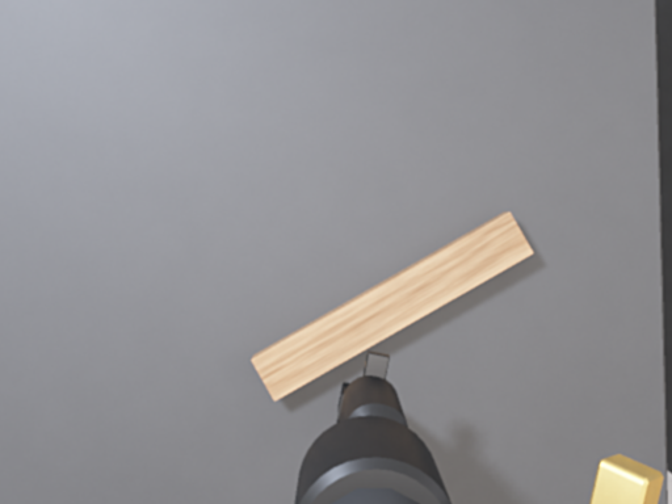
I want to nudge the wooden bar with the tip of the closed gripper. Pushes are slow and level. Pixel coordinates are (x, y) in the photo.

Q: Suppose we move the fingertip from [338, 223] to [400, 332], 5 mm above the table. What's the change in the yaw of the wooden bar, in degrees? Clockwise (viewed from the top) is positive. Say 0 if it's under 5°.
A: -23
